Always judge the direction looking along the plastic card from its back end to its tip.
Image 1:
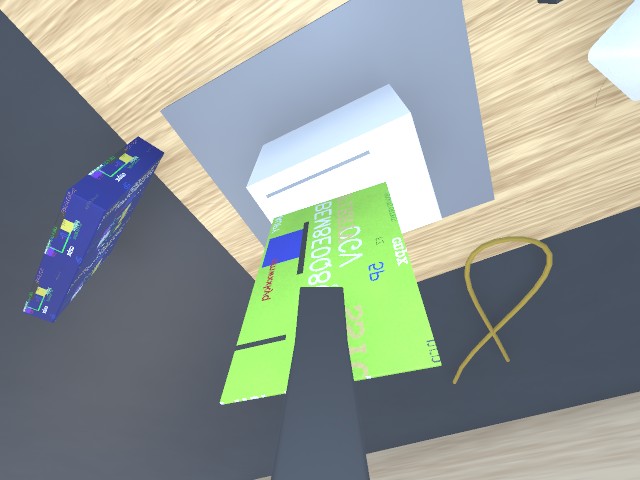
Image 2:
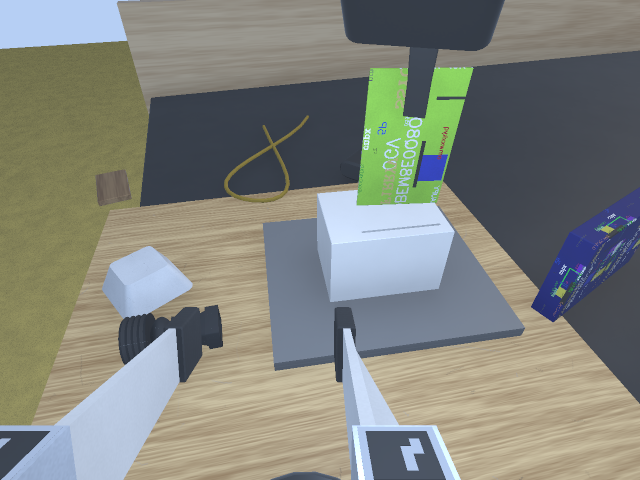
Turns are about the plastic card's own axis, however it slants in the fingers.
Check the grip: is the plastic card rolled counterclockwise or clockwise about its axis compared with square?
Counterclockwise
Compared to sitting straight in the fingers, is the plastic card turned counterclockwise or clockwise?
Counterclockwise
